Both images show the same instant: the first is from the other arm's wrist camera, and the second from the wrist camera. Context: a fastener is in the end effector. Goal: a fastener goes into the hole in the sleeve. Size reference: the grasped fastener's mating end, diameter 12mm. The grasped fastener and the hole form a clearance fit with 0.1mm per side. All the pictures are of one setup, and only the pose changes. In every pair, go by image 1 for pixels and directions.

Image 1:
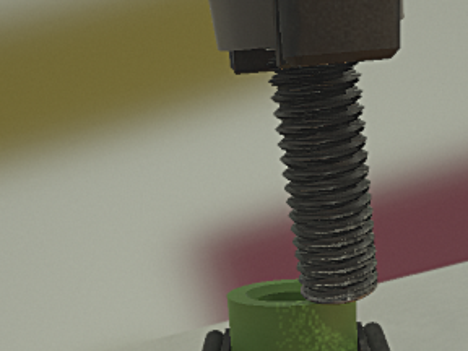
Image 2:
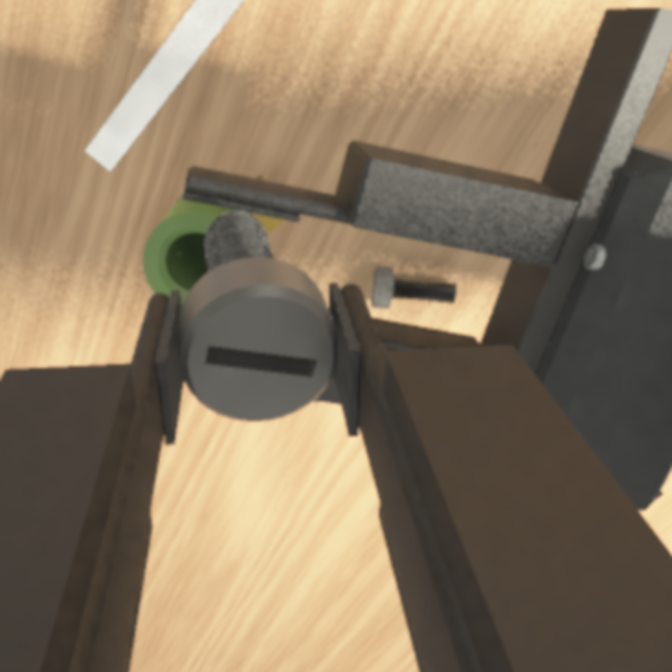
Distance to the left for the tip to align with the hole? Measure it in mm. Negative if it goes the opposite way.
7.4

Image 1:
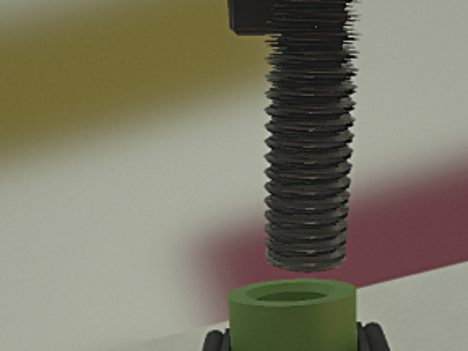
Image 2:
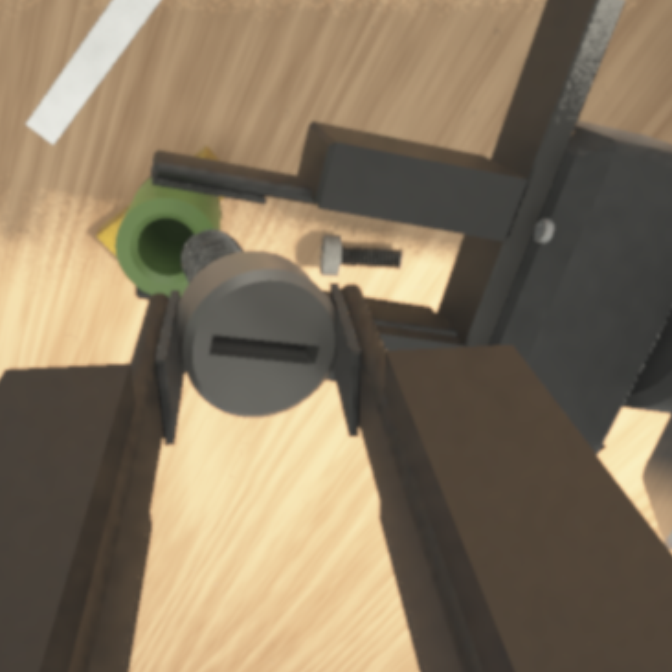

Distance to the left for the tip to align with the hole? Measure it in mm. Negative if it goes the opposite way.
2.2

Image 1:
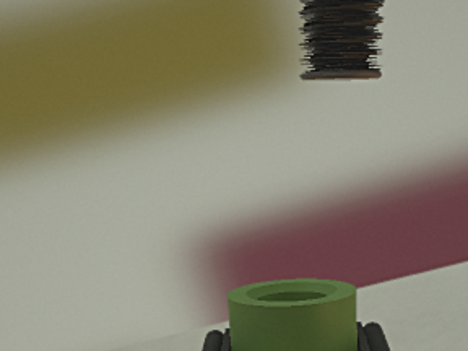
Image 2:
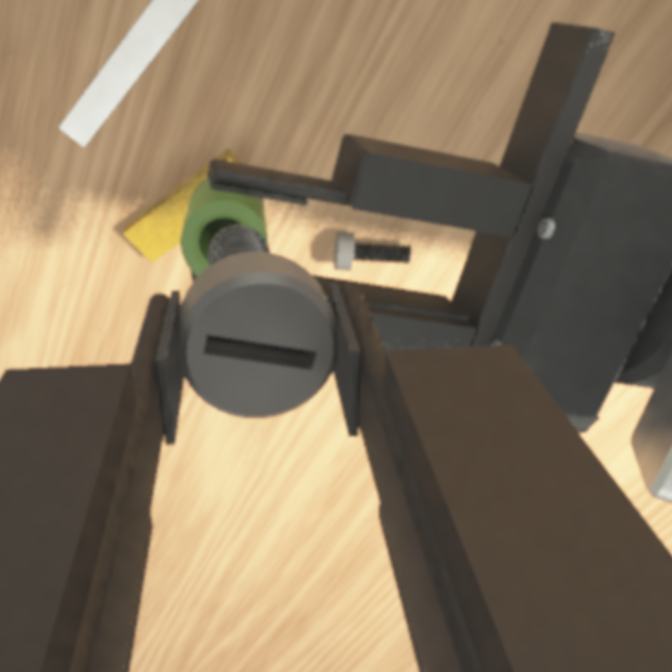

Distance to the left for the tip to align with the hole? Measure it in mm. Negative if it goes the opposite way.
8.5

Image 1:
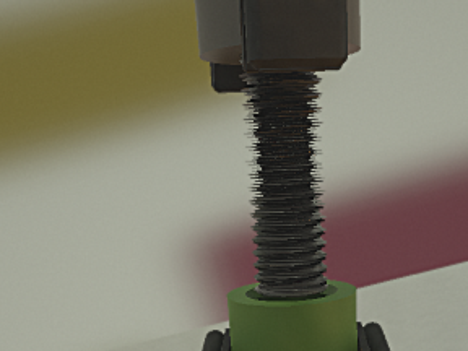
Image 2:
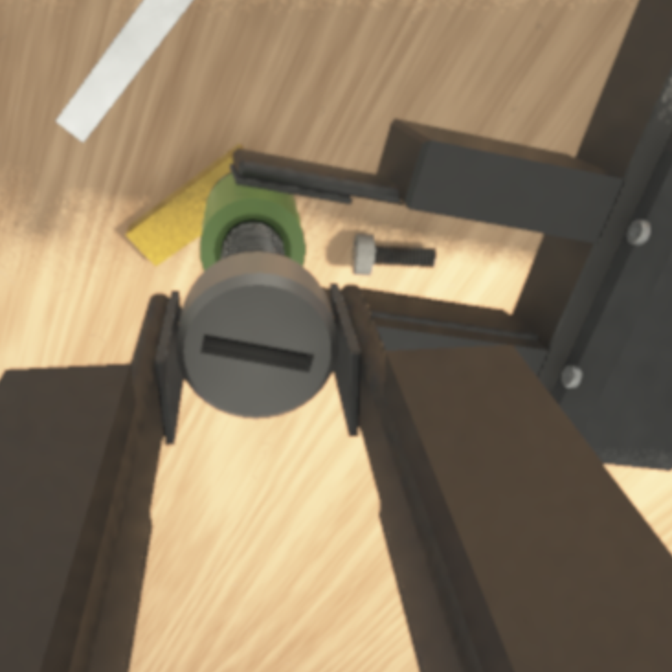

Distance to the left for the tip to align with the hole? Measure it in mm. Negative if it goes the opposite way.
0.0
